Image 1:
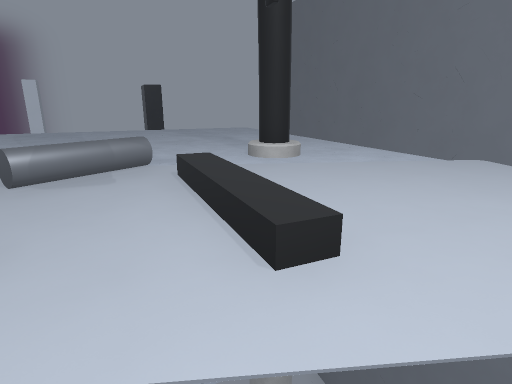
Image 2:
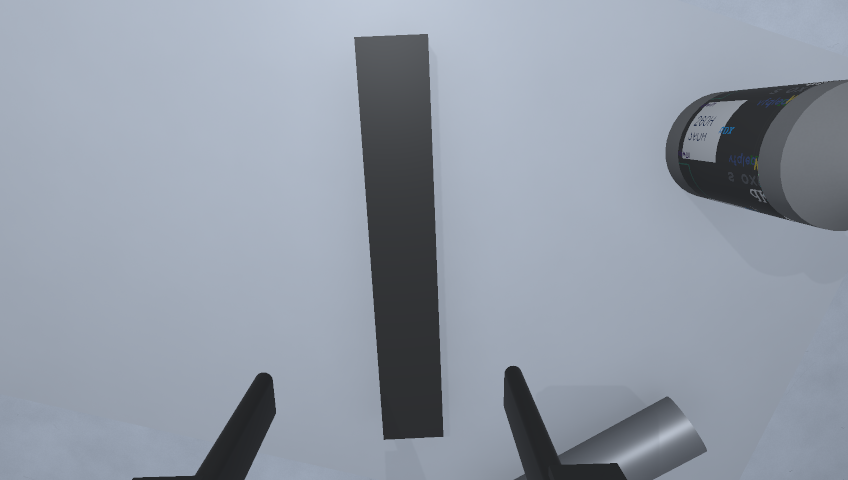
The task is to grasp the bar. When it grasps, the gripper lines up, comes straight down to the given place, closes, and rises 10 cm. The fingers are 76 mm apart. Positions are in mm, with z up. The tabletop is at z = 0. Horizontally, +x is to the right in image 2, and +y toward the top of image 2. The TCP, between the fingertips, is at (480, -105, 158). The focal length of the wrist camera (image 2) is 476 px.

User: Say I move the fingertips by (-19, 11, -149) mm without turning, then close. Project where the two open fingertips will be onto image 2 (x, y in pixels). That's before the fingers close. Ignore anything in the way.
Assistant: (309, 247) and (430, 245)

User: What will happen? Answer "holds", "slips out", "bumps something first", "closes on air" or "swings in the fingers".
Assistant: bumps something first

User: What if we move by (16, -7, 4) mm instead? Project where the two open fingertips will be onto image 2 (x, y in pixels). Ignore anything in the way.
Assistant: (321, 418) and (551, 412)

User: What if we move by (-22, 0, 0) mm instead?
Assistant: (207, 395) and (436, 388)
